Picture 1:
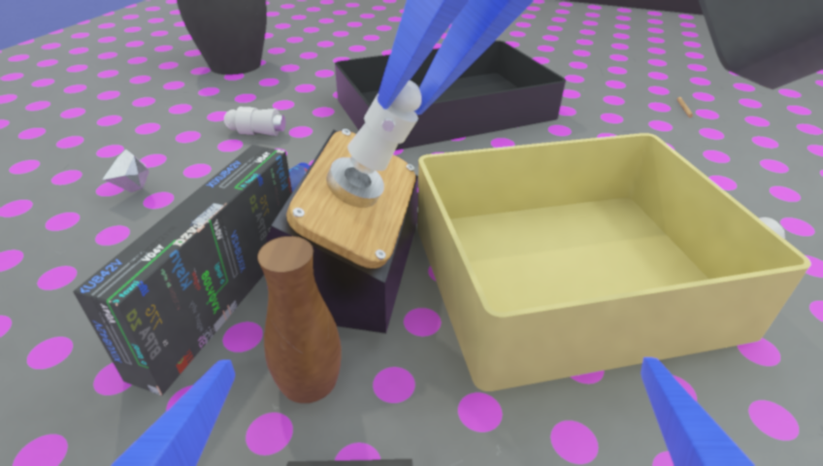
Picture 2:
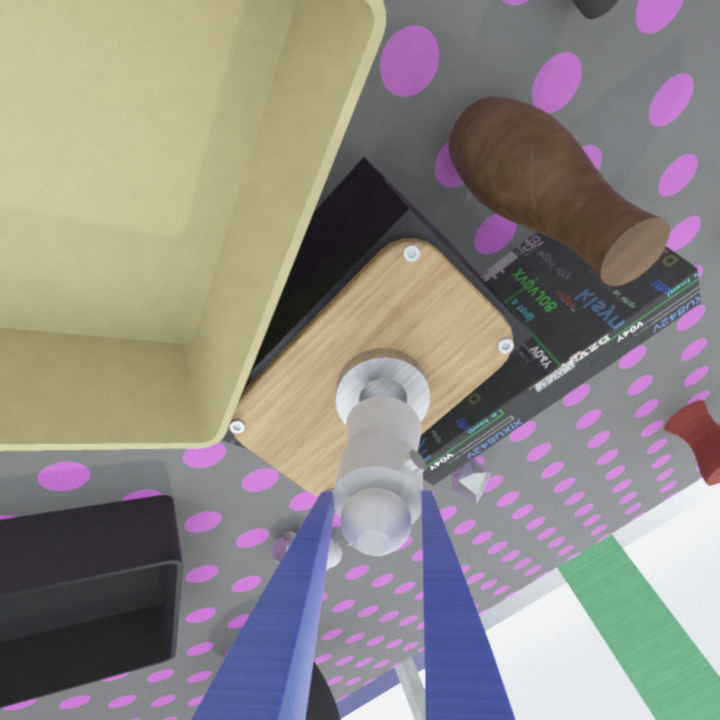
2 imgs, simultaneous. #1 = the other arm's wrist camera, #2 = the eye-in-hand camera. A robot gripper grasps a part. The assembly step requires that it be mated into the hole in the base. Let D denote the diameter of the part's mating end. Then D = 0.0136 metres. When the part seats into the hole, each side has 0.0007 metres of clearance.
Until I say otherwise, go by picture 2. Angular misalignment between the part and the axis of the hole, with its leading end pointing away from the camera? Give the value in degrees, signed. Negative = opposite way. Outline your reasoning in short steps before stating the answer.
Leading end at [384, 416]
30 mm back along its center line: [378, 485]
If it were straight, that would be at [392, 480]
The difference has a component of 4.0 px away from the camera
At about 3.24 px/mm, that's 4.0 / 3.24 = 1.2 mm
Its rear end leans asin(1.2 / 30) = 2° that way, so its leading end points towards the camera
Final answer: -2

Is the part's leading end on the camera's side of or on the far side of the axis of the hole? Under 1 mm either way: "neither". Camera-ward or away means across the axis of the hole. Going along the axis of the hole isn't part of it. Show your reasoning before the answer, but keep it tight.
Picture 2: leading end at [384, 416], hole at [383, 400]
Picture 1: leading end at [362, 165], hole at [358, 177]
Let g be the gap along the axis, d the offset away from picture 2's camera, and s the offset to the right in picture 2
s ≈ -0.3 mm
In picture 2 it looks 4.8 mm out along the axis: 0.5 g + 0.86 d = 4.8
In picture 1 it looks 6.2 mm out along the axis: 0.81 g + 0.35 d - 0.47 s = 6.2
Solving: g = 6.8 mm, d = 1.6 mm
Final answer: far side

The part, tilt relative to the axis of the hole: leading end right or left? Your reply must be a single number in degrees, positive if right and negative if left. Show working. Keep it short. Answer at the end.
Leading end at [384, 416]
30 mm back along its center line: [378, 485]
If it were straight, that would be at [392, 480]
The difference has a component of 14.7 px left
At about 4.05 px/mm, that's 14.7 / 4.05 = 3.6 mm
Its rear end leans asin(3.6 / 30) = 7° that way, so its leading end points right
Final answer: 7
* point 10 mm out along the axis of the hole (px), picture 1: [366, 163]
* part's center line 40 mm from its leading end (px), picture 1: [402, 99]
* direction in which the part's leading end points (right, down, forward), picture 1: [-0.51, 0.69, 0.51]
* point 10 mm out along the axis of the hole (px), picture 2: [385, 417]
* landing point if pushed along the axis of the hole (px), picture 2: [382, 404]
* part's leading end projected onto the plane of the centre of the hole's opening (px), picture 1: [356, 175]

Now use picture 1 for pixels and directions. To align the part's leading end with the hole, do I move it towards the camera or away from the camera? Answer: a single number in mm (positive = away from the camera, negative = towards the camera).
-1.2
